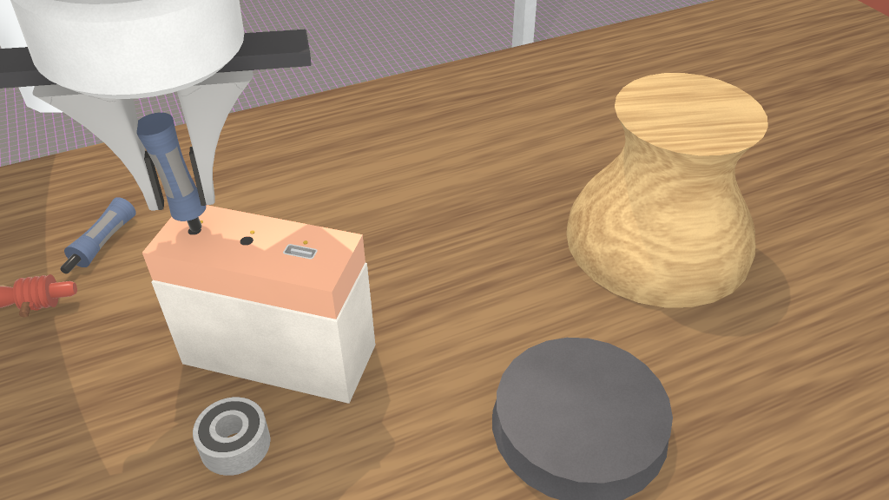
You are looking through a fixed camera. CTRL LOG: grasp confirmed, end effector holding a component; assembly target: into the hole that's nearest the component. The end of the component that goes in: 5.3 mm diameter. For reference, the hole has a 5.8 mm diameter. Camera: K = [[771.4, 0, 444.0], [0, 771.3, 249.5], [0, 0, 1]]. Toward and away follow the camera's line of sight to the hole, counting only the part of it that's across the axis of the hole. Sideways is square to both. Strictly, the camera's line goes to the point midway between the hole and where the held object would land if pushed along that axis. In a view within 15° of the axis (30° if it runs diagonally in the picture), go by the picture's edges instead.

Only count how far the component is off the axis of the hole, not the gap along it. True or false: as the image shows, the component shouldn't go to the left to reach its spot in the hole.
False
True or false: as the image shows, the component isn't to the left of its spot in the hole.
True
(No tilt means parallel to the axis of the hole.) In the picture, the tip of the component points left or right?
right
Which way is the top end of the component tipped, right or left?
It's tipped left.
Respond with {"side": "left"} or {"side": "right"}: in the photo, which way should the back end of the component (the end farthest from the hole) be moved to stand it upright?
{"side": "right"}
